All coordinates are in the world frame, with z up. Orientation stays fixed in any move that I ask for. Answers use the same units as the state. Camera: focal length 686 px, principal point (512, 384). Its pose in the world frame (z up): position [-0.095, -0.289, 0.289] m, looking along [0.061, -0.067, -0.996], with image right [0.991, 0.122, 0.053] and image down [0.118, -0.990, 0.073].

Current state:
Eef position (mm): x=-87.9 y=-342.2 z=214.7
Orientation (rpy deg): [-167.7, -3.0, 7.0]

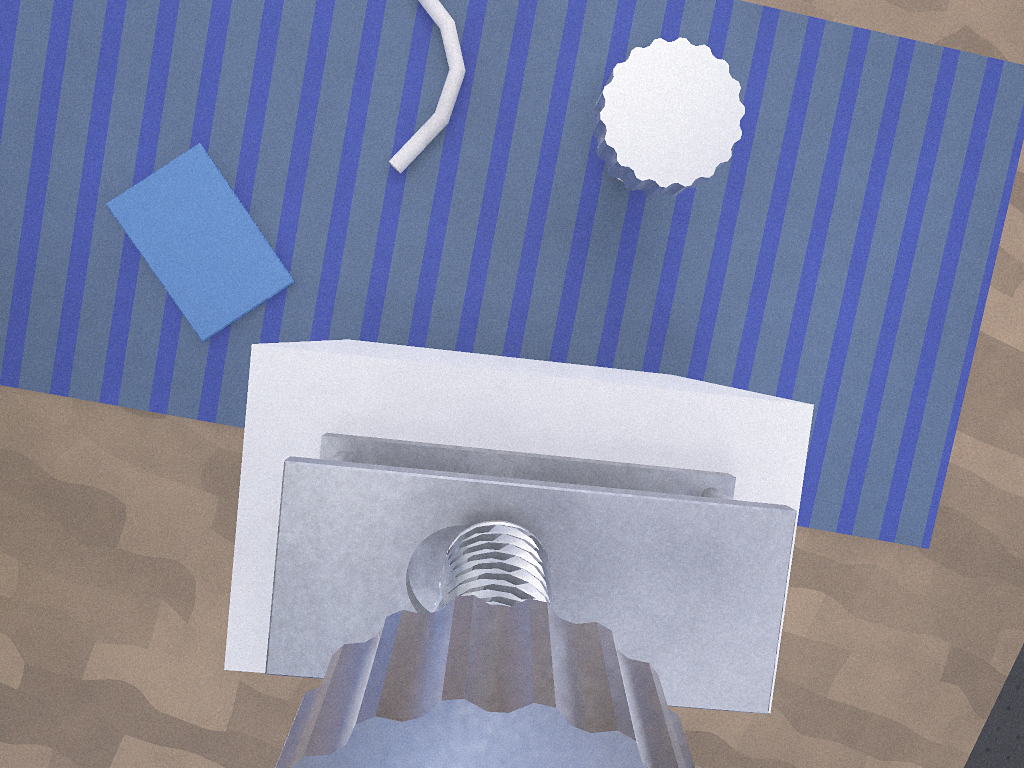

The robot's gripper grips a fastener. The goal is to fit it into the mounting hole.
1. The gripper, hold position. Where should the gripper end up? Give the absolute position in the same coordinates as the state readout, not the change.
x=-87.9 y=-342.2 z=214.7
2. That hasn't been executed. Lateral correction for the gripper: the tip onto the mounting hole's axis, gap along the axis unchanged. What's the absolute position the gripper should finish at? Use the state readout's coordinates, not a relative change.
x=-94.0 y=-346.8 z=214.7
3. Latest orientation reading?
[-167.7, -3.0, 7.0]
